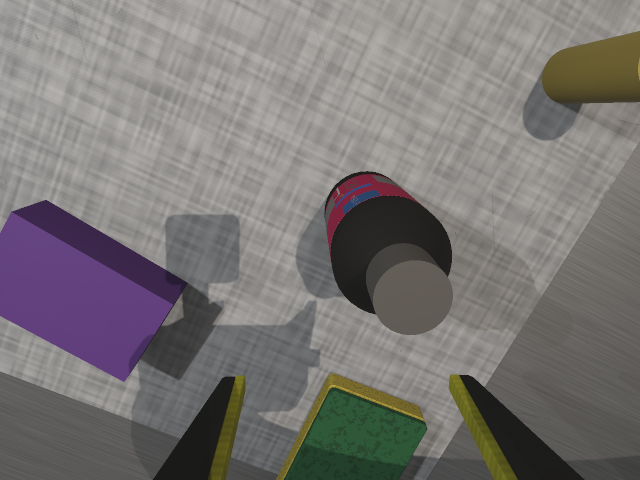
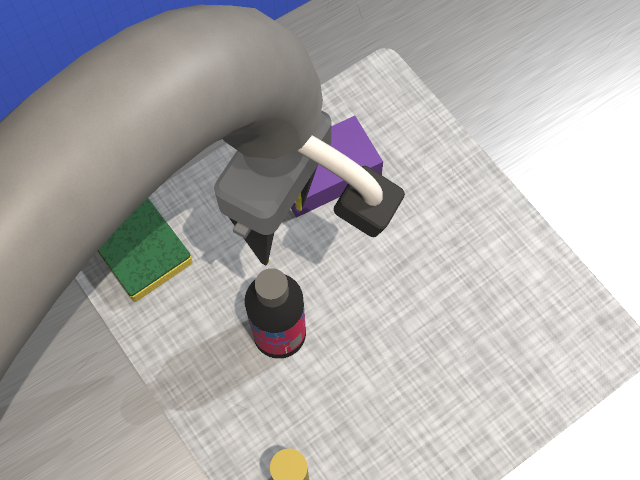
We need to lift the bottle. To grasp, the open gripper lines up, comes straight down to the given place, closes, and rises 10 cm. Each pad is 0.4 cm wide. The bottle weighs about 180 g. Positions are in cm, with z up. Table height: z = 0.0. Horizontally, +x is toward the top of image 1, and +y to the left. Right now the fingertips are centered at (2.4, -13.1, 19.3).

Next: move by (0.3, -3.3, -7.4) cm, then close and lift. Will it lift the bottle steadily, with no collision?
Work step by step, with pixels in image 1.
Open fingertips: (352, 271) and (478, 271)
Their height above the table: 11.9 cm
Way in: clear.
The fingers overlap it by 2.4 cm from their tips.
Width at the pads: 3.0 cm
Once gripped, the pads press on it head-on.
Weight: about 180 g
Center of mass: (379, 236), 0.2 cm horizontally from the middle of where it's gripped
The pads can hold that.
Answer: Yes.

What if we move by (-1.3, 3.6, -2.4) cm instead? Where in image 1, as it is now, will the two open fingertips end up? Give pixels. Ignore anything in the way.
(137, 378) and (304, 377)

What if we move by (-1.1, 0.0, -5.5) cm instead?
(266, 326) and (403, 325)
